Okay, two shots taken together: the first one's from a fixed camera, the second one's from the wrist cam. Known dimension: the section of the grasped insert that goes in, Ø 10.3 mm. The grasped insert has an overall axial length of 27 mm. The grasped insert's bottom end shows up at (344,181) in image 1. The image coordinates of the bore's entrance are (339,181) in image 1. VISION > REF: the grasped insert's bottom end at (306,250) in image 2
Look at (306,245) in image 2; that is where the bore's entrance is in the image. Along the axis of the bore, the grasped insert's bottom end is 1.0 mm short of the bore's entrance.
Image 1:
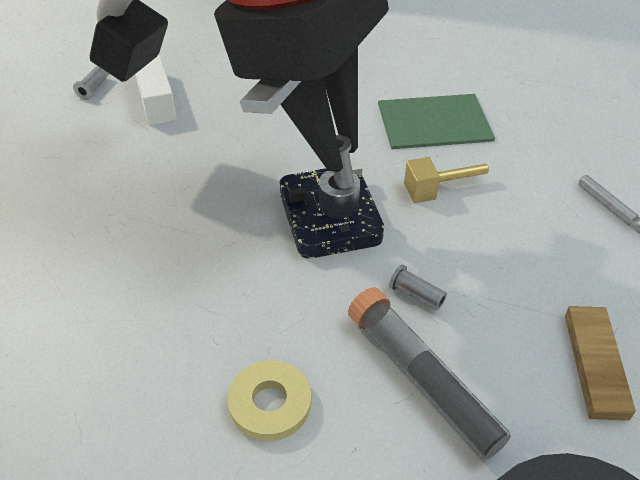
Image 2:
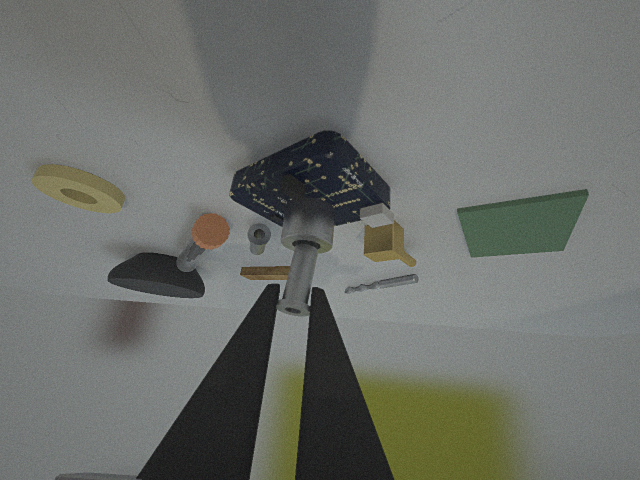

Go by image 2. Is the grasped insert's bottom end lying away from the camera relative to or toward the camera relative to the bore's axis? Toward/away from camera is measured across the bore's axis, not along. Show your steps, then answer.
Image 2: tip at (306,250), bore at (306,245)
Image 1: tip at (344,181), bore at (339,181)
Let g be the gap along the axis, d the offset away from image 2's camera, and s the offset to the right in image 2
s ≈ 0.3 mm
In image 2 it looks 2.0 mm out along the axis: 0.94 g + 0.35 d = 2.0
In image 1 it looks 2.9 mm across the axis (right is positive): 0.9 d + 0.43 s = 2.9
Solving: g = 1.0 mm, d = 3.1 mm
Answer: away
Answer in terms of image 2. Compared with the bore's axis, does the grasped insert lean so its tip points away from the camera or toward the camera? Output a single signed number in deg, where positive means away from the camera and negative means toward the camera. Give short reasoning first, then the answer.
If it were straight, the grasped insert would be seen about 71° from end-on
It's seen about 63° from end-on
Its back end leans 71 - 63 = 8° toward the camera, so its tip points away from the camera
Answer: 8
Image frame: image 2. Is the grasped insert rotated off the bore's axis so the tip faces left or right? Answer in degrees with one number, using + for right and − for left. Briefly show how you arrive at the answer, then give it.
Tip at (306,250)
20 mm back along its center line: (296,293)
If it were straight, that would be at (301,296)
The difference has a component of 4.6 px left
At about 2.48 px/mm, that's 4.6 / 2.48 = 1.9 mm
Its back end leans asin(1.9 / 20) = 5° that way, so its tip points right
Answer: 5
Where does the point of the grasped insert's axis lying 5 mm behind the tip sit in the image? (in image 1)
(343,175)
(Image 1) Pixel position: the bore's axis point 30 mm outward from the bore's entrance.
(340,138)
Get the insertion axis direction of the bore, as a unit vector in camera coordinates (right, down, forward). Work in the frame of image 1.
[0.00, 0.68, 0.74]
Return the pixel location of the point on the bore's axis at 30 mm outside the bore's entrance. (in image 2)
(297,317)
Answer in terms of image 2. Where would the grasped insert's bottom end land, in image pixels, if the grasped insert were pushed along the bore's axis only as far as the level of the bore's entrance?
(306,247)
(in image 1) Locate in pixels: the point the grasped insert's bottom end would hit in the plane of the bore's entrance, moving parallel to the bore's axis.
(344,183)
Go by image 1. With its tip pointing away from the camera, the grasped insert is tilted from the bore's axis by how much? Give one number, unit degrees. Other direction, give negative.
1
